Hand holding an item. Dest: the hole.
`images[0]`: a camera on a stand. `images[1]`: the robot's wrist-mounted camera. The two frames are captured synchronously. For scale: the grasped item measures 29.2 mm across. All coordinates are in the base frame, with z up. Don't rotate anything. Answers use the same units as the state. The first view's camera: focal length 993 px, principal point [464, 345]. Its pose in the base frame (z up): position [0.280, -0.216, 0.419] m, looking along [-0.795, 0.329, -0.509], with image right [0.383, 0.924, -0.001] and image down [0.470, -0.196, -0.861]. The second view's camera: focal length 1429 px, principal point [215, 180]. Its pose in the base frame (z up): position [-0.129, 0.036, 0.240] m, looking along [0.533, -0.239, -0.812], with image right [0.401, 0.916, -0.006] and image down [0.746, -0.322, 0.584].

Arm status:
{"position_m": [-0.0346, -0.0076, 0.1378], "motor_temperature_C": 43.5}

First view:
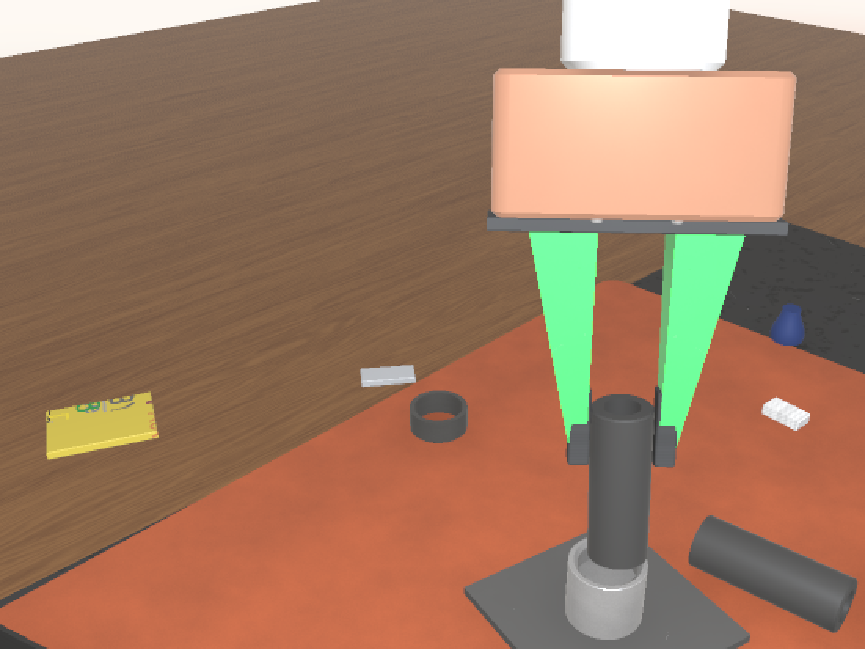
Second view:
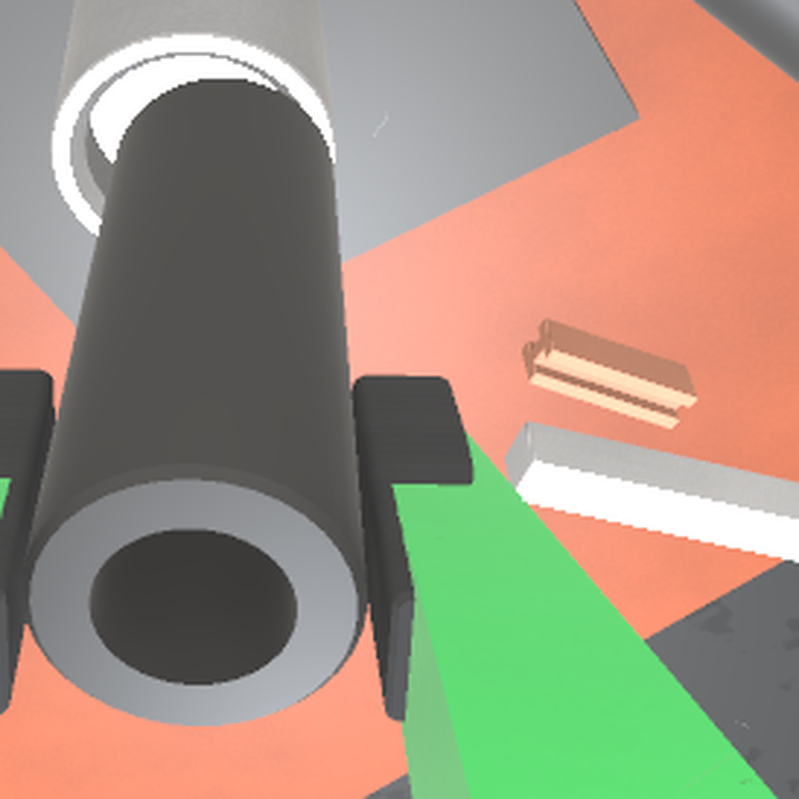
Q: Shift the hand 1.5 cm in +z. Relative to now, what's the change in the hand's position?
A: [0.0000, 0.0000, 0.0150]

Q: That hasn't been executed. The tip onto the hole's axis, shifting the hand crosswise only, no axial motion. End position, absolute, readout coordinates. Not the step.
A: [-0.0358, -0.0116, 0.1378]
